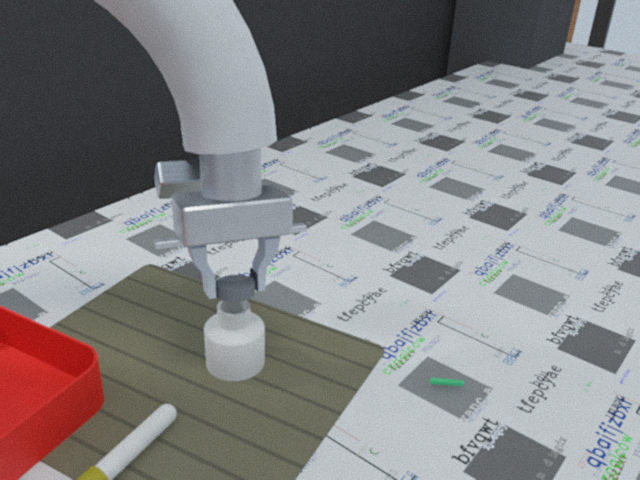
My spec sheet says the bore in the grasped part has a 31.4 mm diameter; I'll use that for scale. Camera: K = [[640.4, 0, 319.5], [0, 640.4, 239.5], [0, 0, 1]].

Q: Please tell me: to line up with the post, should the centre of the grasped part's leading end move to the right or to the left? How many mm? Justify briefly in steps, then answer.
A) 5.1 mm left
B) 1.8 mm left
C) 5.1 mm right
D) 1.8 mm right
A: Leading end at [235, 293], post at [233, 305]
Gap along the axis ≈ 16.7 mm
Pushed straight on, it lands at [235, 309]
Its miss has a component of 2.0 px to the right
Scale that way ≈ 1.11 px/mm
Offset = 2.0 / 1.11 = 1.8 mm
Final answer: B
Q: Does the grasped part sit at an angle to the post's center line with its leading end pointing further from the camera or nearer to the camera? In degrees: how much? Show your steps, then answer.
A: Leading end at [235, 293]
10 mm back along its center line: [235, 283]
If it were straight, that would be at [235, 284]
The difference has a component of 1.0 px further from the camera
At about 0.62 px/mm, that's 1.0 / 0.62 = 1.6 mm
Its top leans asin(1.6 / 10) = 9° that way, so its leading end points nearer to the camera
Final answer: 9 deg nearer
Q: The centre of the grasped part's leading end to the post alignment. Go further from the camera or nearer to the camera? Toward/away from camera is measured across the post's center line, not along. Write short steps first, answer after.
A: Leading end at [235, 293], post at [233, 305]
Gap along the axis ≈ 16.7 mm
Pushed straight on, it lands at [235, 309]
Its miss has a component of 3.3 px nearer to the camera
Scale that way ≈ 0.64 px/mm
Offset = 3.3 / 0.64 = 5.2 mm
Final answer: Further
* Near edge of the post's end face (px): [233, 315]
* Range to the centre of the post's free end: 59.5 cm
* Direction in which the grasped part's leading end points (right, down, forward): [-0.02, 0.94, 0.34]
